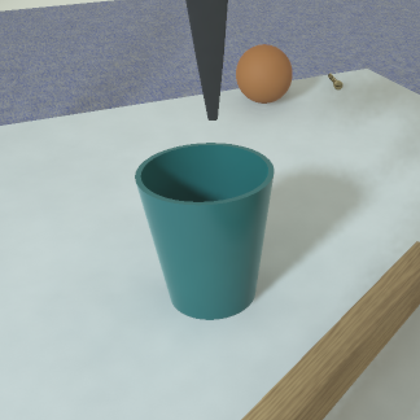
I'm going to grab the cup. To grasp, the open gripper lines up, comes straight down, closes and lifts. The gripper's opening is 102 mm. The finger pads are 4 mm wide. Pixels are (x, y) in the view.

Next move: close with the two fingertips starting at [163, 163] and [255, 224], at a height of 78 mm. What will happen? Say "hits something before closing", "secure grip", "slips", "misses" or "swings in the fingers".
secure grip
